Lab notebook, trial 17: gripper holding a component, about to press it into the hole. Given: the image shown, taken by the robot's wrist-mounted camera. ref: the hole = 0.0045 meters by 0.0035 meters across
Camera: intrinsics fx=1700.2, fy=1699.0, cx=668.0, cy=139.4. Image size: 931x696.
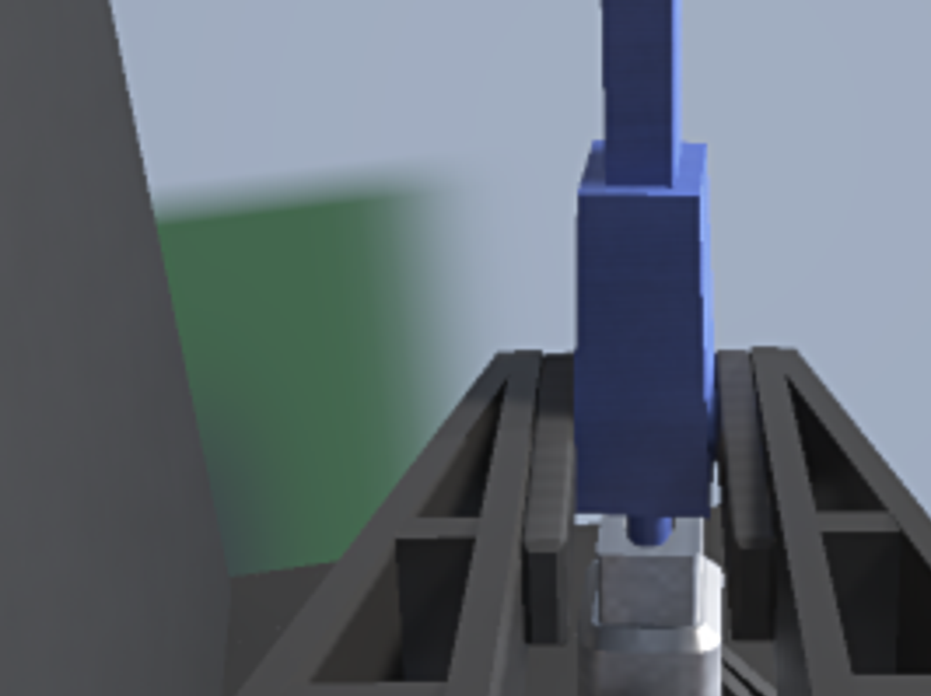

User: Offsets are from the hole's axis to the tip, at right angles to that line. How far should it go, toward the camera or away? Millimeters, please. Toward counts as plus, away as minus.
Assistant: -4.2 mm
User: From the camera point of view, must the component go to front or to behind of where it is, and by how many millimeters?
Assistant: To behind, 4.2 mm
